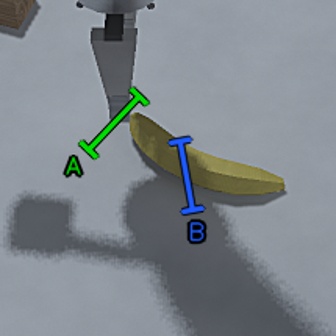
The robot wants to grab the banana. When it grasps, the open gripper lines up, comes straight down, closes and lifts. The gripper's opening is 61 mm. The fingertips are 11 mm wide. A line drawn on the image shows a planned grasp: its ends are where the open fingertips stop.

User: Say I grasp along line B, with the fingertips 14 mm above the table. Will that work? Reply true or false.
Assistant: false
